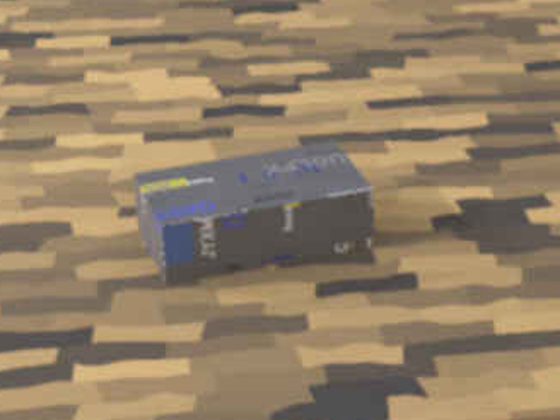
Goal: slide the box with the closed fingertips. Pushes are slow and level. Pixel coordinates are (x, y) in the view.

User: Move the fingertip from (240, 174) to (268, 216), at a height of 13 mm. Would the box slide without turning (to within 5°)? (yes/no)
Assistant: no
